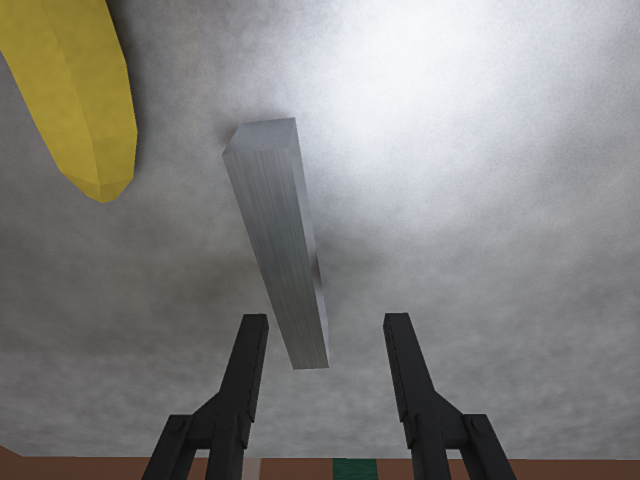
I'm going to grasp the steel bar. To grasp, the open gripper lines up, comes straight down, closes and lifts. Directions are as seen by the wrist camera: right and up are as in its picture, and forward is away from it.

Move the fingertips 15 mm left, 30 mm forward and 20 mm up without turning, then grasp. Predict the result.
It's held firmly, and lifts cleanly.
